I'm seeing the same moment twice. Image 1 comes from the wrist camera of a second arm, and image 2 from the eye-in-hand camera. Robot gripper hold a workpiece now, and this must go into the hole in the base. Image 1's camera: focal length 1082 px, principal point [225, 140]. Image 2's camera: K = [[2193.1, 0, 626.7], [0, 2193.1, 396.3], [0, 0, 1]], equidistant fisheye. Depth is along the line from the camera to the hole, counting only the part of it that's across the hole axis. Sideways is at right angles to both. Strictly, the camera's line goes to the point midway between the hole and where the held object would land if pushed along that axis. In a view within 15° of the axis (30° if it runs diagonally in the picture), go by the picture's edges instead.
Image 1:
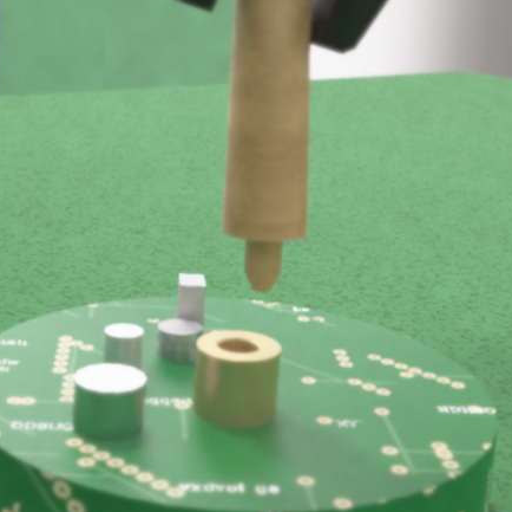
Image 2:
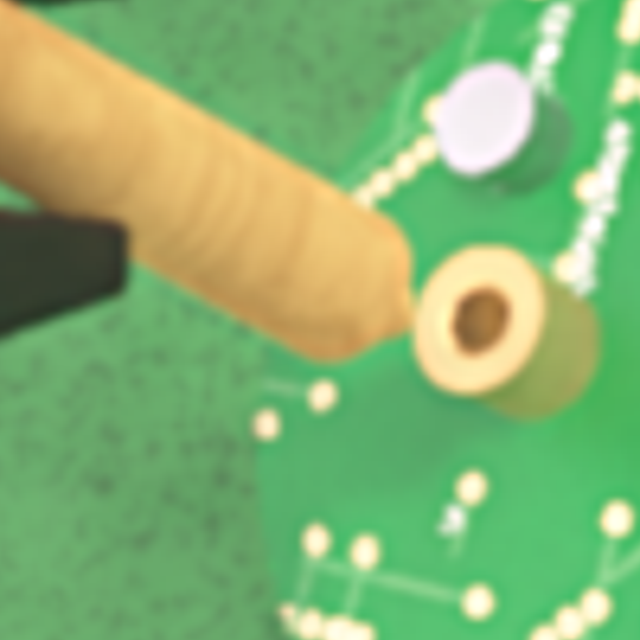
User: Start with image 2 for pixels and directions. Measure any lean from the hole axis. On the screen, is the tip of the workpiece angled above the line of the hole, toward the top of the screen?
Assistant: No
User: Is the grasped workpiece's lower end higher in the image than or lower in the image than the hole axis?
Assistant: Lower
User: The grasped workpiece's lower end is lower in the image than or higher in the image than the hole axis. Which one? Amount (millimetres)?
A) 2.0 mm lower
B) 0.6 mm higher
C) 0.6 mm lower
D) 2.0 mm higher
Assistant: A
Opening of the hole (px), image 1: [238, 345]
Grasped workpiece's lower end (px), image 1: [261, 289]
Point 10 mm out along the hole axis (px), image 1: [245, 254]
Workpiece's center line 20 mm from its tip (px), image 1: [269, 100]
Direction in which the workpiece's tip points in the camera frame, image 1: [-0.03, 0.99, 0.15]
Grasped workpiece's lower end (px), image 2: [401, 318]
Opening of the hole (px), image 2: [477, 318]
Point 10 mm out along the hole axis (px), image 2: [384, 270]
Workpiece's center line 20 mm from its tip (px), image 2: [194, 201]
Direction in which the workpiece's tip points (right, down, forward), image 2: [0.45, 0.27, 0.85]
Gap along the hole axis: 6.5 mm
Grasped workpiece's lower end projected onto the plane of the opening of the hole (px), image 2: [460, 348]
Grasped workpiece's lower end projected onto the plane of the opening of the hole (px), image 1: [257, 347]
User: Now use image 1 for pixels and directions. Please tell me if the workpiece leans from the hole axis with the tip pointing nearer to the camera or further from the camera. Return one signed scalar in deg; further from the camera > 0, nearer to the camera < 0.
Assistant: -1
